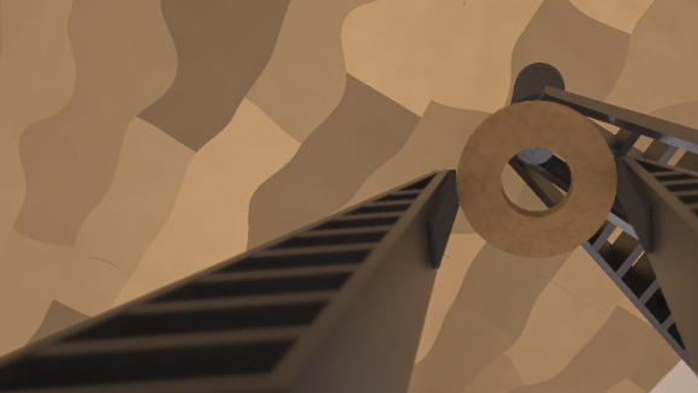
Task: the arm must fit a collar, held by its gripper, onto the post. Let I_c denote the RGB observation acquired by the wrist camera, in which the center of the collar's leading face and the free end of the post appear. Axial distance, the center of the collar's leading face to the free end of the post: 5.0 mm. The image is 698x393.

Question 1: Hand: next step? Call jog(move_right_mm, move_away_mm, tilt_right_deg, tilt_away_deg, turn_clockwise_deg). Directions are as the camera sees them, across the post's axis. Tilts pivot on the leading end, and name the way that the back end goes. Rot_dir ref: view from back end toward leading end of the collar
jog(-1.2, -7.3, -2, 7, 0)
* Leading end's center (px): (536, 177)
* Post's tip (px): (534, 145)
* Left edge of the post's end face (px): (514, 143)
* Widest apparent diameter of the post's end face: 41 px
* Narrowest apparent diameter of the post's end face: 38 px
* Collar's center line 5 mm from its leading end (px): (536, 182)
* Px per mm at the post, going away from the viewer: 3.5
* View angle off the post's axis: 19 deg
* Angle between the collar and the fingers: 0 deg
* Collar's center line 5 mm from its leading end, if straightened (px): (535, 185)
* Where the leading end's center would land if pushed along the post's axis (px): (536, 170)
